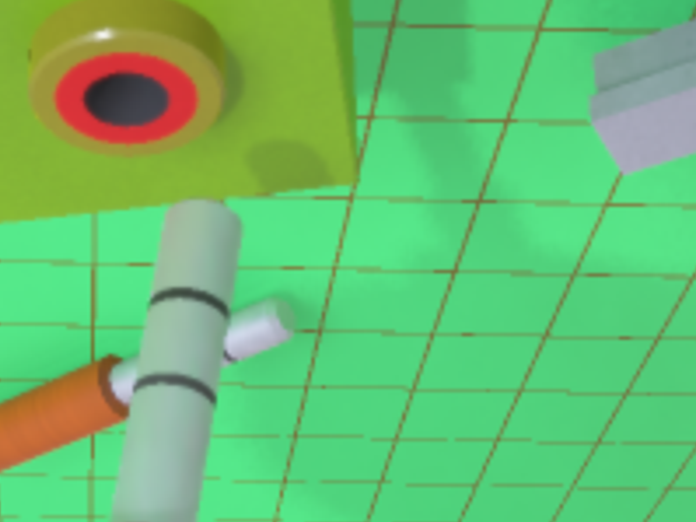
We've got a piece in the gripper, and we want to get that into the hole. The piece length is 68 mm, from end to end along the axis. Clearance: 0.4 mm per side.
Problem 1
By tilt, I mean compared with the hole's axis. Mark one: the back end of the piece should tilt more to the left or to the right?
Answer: right
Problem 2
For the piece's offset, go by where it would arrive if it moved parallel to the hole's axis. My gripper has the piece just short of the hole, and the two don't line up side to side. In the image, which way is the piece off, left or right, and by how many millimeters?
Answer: Right, 6.4 mm
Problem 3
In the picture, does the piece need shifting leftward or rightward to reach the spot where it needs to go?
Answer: It needs shifting leftward.
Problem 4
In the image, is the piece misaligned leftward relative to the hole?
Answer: No
